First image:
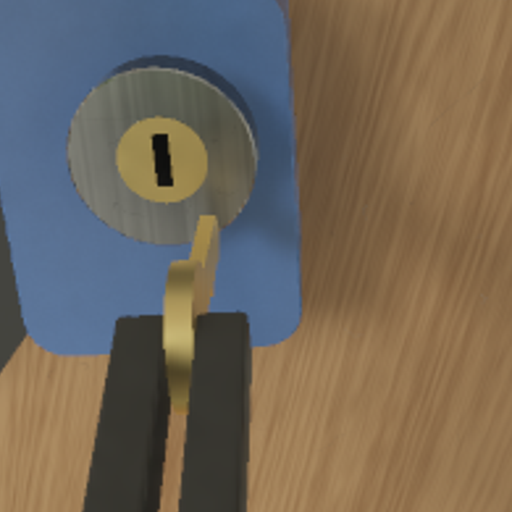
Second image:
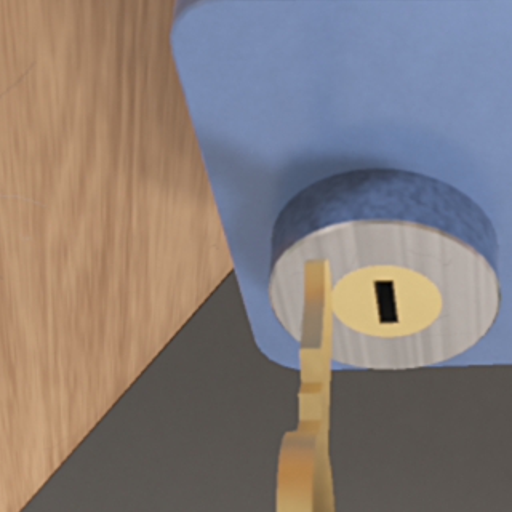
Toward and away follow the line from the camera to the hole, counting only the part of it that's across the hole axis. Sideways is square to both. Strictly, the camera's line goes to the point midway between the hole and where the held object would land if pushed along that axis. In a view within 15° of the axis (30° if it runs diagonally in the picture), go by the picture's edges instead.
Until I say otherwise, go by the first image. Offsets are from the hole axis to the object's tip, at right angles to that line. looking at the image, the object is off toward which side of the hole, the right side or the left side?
the right side
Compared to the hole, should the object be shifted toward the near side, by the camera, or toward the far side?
Toward the near side, 8.4 mm.
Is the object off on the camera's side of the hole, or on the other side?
the other side
